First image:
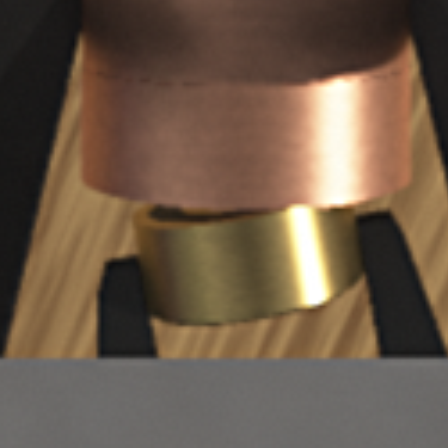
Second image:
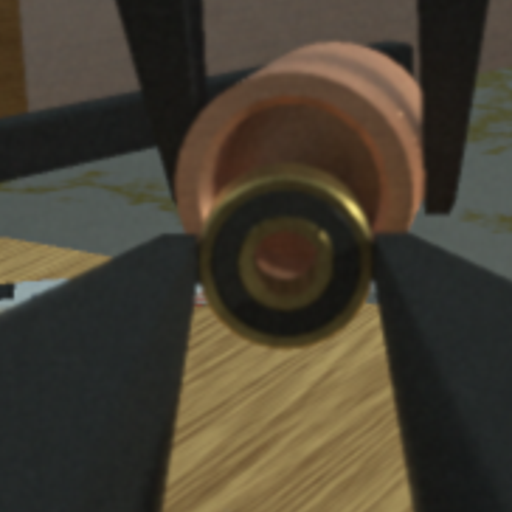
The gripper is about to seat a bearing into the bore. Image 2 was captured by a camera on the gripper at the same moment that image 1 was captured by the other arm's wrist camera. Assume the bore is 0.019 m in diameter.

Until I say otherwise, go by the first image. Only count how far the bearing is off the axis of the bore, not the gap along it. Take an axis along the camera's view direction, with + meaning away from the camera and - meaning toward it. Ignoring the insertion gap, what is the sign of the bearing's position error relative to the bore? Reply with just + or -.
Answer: +
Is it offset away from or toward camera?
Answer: Away
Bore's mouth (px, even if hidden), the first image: (246, 175)
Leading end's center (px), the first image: (240, 197)
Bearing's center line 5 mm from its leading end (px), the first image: (250, 257)
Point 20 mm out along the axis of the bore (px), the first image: (246, 428)
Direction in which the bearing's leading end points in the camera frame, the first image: [-0.17, -0.98, 0.02]
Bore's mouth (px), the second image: (293, 191)
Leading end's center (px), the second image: (285, 246)
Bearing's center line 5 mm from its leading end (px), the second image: (285, 257)
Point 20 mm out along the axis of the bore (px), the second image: (257, 231)
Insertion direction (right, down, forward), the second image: [0.19, -0.15, 0.97]
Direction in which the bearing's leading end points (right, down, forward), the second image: [0.01, -0.14, 0.99]
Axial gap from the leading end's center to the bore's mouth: 2.8 mm
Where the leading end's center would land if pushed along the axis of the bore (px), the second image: (290, 241)
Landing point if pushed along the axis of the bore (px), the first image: (240, 163)
